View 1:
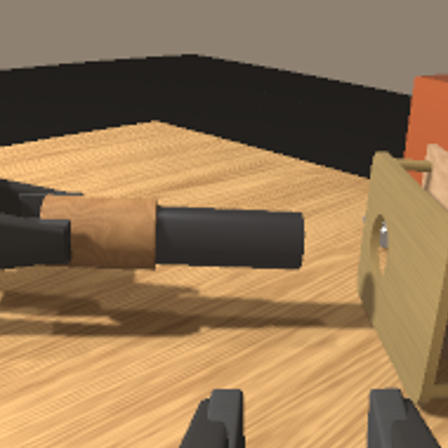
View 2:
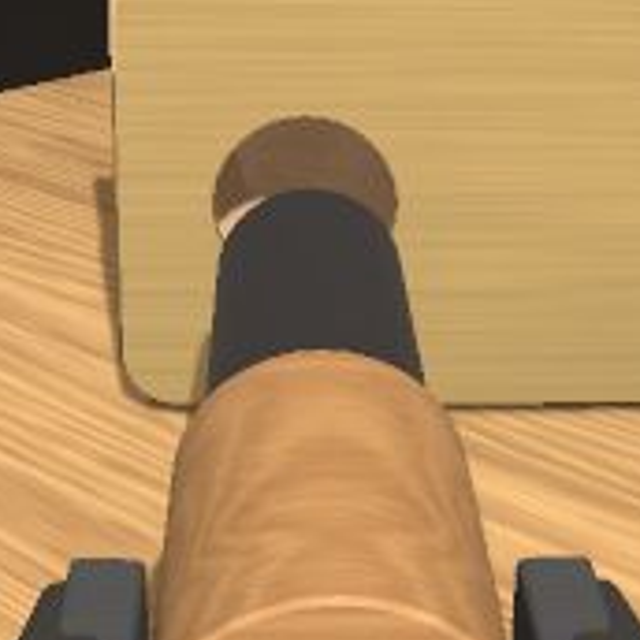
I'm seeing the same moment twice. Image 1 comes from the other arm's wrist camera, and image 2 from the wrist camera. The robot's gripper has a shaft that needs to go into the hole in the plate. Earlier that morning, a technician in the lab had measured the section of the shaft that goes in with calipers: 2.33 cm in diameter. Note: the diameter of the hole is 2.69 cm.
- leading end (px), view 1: (299, 240)
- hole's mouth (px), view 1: (378, 247)
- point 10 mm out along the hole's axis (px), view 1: (355, 246)
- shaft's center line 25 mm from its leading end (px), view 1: (237, 238)
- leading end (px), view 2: (309, 276)
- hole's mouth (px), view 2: (305, 205)
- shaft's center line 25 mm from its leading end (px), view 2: (313, 353)
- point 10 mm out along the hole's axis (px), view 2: (306, 228)
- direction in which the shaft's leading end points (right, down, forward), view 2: [0.00, -0.30, 0.95]
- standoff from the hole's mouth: 33.2 mm
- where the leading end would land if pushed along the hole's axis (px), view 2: (305, 197)
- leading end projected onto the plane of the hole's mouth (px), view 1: (378, 244)
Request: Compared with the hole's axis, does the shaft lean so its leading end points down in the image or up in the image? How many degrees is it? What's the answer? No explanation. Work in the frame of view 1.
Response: 0 deg
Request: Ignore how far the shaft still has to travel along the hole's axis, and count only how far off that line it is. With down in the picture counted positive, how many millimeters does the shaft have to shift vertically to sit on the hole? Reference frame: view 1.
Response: 1.2 mm
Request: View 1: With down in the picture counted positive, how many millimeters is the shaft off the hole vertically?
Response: -1.2 mm
